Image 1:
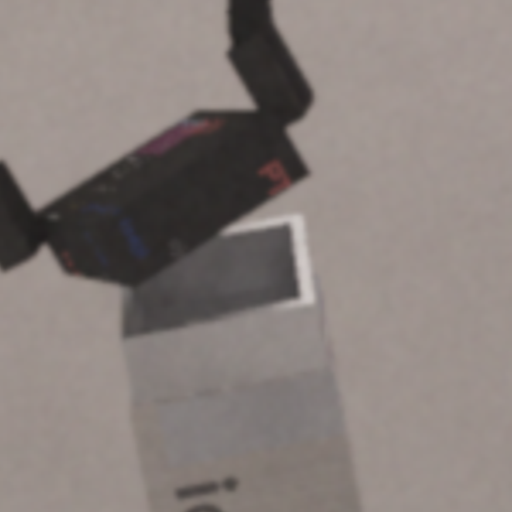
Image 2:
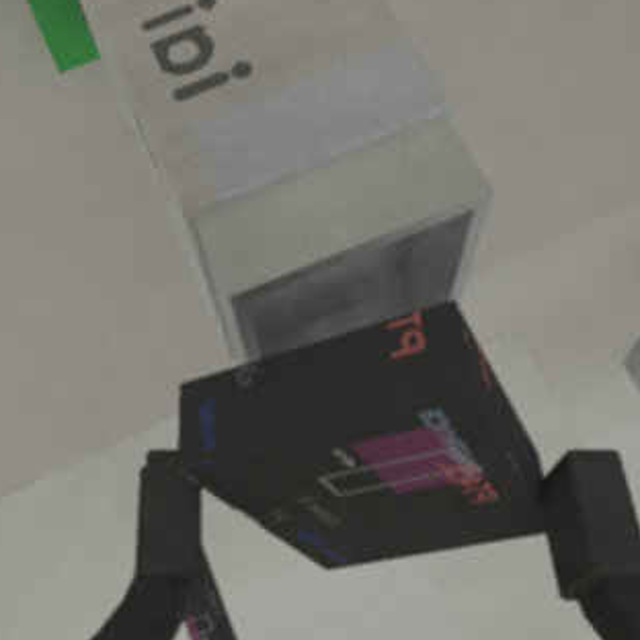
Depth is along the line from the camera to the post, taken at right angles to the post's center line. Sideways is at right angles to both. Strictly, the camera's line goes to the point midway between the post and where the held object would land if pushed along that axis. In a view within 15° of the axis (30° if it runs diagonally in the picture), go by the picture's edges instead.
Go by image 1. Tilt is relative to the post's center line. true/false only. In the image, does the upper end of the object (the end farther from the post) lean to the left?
true
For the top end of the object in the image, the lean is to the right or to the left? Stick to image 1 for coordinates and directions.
left
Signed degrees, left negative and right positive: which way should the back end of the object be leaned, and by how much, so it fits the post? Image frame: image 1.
+19°
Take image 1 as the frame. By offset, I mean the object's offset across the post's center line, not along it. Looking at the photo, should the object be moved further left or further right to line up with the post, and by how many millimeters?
Further right, 3.7 mm
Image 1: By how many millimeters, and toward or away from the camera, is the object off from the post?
6.5 mm toward the camera.
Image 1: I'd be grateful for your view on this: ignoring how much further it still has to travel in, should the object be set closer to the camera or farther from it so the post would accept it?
farther
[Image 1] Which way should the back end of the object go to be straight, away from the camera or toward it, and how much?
Toward the camera, 10 degrees.
